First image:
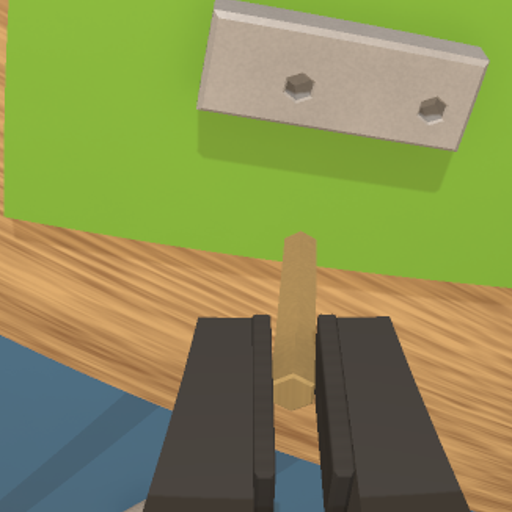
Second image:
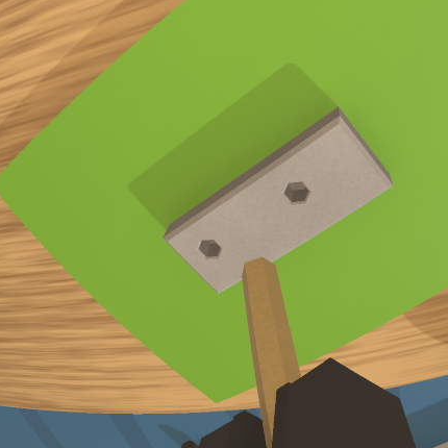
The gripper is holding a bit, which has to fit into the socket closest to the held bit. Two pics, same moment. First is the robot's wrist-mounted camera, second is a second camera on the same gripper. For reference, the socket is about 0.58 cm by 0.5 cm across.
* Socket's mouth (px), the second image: (296, 193)
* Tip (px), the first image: (300, 246)
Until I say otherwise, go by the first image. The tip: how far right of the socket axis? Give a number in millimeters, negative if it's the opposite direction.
-3
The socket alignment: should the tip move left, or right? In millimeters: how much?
Right, 3 mm
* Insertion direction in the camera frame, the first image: [-0.02, -0.48, 0.88]
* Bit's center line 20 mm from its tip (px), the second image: (276, 369)
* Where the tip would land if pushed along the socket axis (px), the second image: (276, 167)
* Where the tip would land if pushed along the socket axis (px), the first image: (289, 121)
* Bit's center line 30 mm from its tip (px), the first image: (293, 364)
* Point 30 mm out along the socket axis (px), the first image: (310, 174)
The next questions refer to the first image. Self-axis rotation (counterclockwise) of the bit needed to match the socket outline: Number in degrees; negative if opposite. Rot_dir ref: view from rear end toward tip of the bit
-10
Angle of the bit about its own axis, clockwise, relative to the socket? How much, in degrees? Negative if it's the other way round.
-10
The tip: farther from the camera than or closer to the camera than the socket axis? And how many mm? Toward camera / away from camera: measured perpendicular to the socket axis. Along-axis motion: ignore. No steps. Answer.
Farther, 7 mm
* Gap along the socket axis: 39 mm
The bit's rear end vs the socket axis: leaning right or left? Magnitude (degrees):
Left, 3 deg
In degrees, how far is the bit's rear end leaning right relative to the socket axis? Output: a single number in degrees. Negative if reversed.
-3
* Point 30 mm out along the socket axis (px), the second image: (289, 269)
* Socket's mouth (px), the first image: (299, 88)
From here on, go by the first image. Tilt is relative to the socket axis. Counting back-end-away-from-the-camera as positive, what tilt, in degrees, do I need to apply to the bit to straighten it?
12 degrees
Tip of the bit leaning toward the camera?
No
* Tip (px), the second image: (258, 269)
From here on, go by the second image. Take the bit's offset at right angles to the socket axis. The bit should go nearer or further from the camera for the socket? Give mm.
Further, 6 mm.
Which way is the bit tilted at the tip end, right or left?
Left
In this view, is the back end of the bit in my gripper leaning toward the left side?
No
